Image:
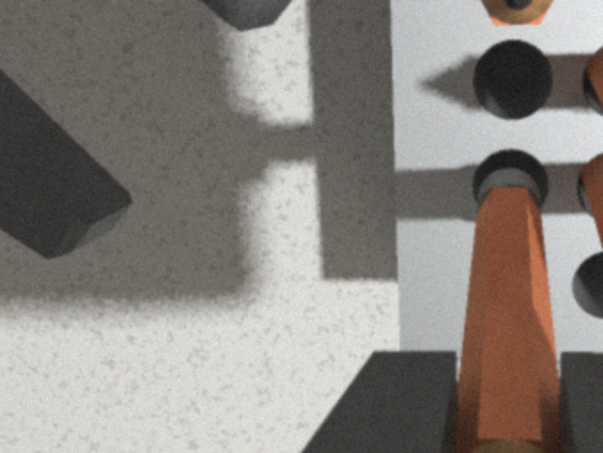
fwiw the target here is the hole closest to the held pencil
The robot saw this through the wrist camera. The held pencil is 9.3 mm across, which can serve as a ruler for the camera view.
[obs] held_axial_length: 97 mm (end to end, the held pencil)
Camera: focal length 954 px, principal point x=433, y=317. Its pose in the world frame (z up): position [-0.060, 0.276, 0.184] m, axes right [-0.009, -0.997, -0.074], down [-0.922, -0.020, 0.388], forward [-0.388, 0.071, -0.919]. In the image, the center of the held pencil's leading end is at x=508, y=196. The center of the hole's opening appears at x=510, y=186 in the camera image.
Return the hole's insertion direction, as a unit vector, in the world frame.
[0.00, 0.00, -1.00]

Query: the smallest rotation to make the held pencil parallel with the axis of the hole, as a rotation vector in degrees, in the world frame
[0, 0, 0]

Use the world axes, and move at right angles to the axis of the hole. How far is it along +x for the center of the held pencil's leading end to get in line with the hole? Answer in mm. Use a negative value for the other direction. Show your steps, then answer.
Move right ≈ 0.2 mm, along [0.02, -1.00, 0.00]
Move farther from the camera ≈ -1.0 mm, along [-1.00, -0.02, 0.00]
x: 0.2 × 0.02 + -1.0 × -1.0 = 1.0 mm
So: +1.0

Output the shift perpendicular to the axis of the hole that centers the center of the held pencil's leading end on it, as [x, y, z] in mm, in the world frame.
[1.0, -0.2, 0.0]

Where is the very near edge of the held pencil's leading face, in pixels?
x=508, y=173

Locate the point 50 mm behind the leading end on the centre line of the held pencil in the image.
x=508, y=327

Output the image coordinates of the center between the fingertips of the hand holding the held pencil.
x=508, y=417

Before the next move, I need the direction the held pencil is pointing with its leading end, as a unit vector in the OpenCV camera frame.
[0.07, -0.39, 0.92]

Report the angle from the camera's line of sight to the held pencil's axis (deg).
16 degrees

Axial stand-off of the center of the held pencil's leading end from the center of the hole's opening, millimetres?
2.3 mm

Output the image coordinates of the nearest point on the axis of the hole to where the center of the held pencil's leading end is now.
x=510, y=190

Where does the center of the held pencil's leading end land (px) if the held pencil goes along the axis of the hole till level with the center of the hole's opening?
x=508, y=192
